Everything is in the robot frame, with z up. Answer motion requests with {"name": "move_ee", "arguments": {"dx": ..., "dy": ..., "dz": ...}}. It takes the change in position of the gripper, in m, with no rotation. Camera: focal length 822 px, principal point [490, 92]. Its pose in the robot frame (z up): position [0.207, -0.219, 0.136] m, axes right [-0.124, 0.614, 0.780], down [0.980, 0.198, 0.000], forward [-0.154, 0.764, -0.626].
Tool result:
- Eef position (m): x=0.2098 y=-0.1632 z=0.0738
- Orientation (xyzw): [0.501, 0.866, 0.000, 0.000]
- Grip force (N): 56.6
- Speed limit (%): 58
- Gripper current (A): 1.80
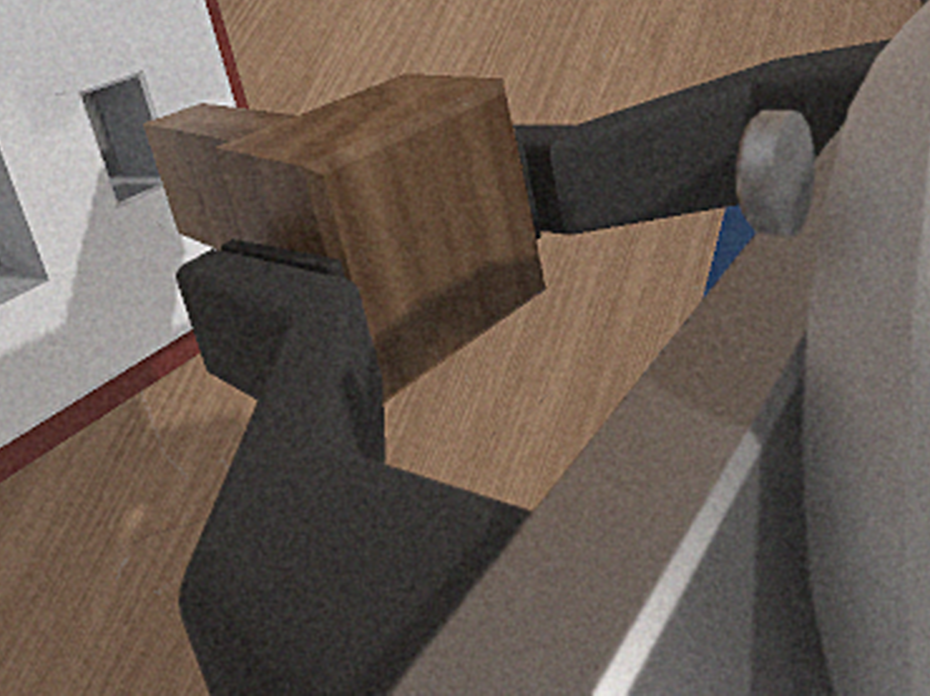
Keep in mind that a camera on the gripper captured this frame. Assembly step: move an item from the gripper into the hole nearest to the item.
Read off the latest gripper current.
1.80 A
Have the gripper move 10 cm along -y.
{"name": "move_ee", "arguments": {"dx": 0.0000, "dy": -0.1000, "dz": 0.0000}}
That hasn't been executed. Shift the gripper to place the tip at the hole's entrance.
{"name": "move_ee", "arguments": {"dx": -0.0030, "dy": -0.0027, "dz": -0.0113}}
